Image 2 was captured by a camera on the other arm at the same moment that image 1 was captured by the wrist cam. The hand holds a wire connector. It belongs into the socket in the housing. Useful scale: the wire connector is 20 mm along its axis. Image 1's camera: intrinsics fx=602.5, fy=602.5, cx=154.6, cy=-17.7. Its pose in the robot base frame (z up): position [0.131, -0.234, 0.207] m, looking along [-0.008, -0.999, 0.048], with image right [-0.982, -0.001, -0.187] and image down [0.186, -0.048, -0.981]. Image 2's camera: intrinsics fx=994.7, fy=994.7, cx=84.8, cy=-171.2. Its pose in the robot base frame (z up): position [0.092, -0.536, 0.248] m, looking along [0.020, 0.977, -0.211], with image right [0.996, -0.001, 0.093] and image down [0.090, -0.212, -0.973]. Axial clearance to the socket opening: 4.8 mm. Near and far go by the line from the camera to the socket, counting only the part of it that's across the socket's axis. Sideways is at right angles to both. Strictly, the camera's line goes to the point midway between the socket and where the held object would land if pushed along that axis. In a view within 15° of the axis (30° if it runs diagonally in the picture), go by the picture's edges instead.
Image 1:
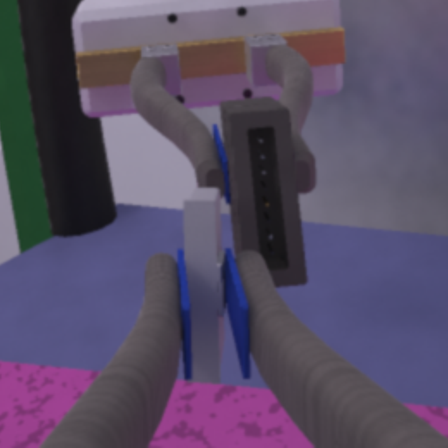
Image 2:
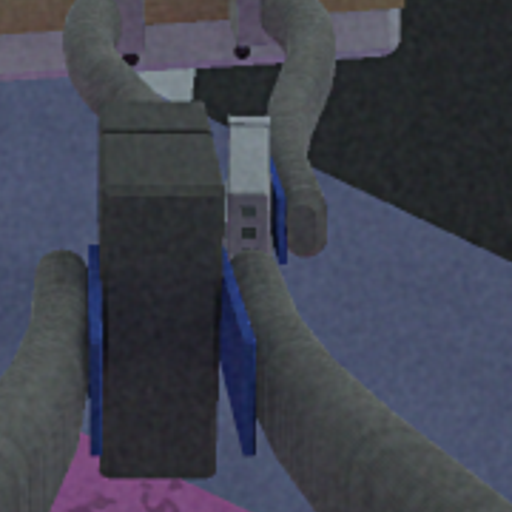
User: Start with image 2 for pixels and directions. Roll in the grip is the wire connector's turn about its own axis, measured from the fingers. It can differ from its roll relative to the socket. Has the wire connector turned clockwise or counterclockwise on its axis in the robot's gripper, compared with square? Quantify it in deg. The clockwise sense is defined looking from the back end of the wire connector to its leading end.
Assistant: clockwise, 0.5°
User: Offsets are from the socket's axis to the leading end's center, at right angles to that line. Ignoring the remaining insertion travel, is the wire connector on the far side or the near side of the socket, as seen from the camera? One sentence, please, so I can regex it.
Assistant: It is on the far side.
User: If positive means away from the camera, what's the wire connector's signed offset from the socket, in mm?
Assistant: +15.9 mm
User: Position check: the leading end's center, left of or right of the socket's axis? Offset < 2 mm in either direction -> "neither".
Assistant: right
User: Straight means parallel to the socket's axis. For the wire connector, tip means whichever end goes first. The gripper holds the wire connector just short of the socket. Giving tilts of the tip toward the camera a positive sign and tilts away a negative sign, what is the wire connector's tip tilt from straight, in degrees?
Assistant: -4.3°
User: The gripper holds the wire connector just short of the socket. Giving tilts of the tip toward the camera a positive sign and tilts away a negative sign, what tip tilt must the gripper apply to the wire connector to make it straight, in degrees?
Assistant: +4.3°
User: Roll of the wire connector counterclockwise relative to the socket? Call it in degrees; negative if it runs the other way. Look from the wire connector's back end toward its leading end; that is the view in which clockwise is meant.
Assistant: -4.0
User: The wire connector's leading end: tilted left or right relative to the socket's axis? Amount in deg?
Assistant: left, 10.4°
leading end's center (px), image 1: [209, 262]
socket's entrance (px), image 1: [267, 198]
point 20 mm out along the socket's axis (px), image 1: [283, 224]
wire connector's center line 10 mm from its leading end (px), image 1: [205, 275]
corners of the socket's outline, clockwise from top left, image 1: [246, 128], [274, 126], [289, 269], [261, 271]
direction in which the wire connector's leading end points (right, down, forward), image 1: [0.18, 0.15, 0.97]
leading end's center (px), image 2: [250, 285]
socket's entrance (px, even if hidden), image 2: [149, 233]
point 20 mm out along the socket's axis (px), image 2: [142, 163]
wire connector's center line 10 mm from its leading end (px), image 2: [251, 242]
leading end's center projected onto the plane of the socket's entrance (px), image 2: [255, 304]
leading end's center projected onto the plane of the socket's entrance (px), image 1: [207, 255]
